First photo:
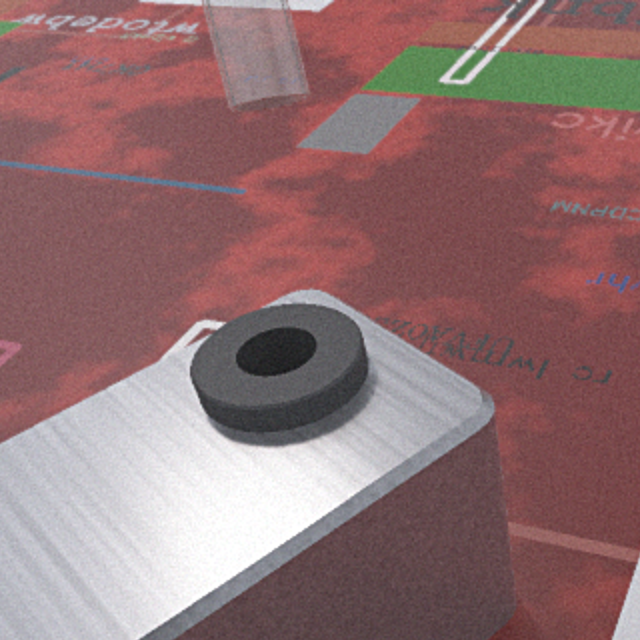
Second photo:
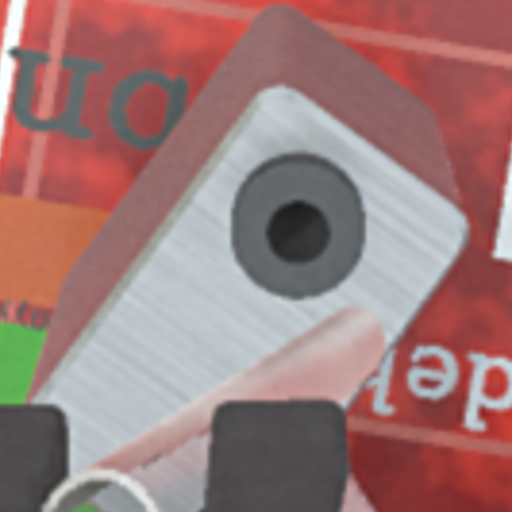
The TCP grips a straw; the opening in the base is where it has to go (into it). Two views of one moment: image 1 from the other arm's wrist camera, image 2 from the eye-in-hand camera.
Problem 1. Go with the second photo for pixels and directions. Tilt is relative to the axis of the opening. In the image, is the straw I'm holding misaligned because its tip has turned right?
Yes
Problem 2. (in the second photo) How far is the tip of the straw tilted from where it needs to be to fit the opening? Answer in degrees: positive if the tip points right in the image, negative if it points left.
+10°
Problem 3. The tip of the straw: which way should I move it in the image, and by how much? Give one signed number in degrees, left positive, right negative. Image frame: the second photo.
10°
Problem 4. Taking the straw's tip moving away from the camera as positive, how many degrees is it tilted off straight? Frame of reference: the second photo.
27°
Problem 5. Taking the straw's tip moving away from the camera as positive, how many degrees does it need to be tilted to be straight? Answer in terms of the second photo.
-27°
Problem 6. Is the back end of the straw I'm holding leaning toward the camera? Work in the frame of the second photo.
Yes.
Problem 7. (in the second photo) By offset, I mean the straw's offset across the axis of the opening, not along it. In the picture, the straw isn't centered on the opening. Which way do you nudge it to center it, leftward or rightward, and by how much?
Leftward, 8.1 mm
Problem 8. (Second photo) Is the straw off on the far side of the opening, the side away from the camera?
No
